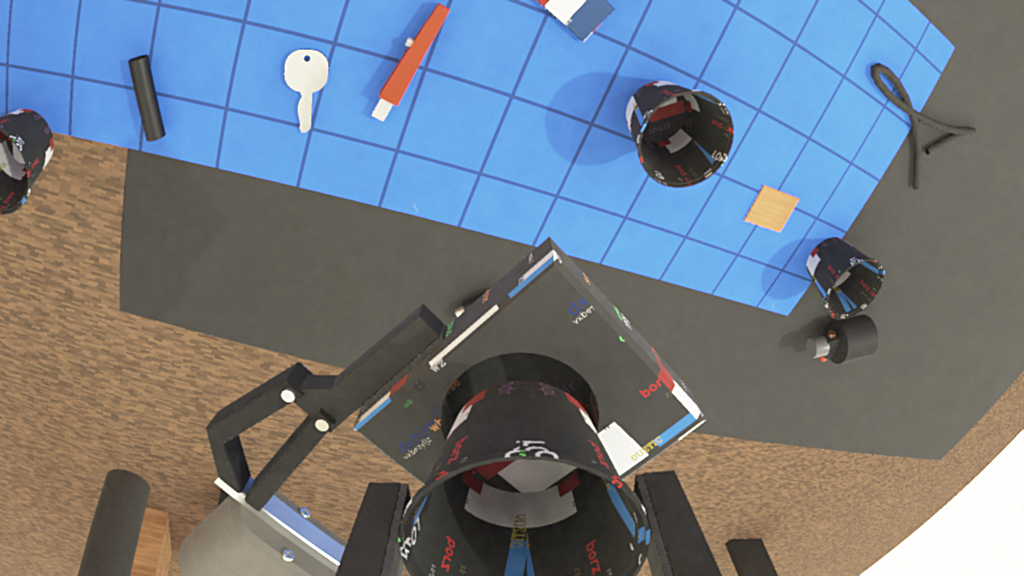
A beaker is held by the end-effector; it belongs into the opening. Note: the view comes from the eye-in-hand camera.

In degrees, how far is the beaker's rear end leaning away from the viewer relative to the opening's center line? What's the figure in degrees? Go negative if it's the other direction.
0

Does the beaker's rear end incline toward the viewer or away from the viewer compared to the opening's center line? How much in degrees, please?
0 deg

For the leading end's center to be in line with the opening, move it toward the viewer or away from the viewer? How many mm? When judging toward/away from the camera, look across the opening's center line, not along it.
toward, 3.4 mm

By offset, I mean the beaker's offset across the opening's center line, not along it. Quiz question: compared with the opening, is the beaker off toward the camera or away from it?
Away from it

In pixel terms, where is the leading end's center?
(522, 440)

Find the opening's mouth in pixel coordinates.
(519, 422)

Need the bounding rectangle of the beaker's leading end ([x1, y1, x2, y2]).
[453, 381, 592, 492]

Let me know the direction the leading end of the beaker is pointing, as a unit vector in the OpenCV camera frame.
[0.01, -0.36, 0.93]

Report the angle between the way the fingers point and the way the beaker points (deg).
1 deg

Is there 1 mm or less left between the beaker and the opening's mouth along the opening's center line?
no

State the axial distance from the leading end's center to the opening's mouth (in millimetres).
5.1 mm

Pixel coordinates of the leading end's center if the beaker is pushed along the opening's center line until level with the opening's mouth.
(522, 431)

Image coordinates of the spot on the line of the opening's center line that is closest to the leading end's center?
(520, 432)
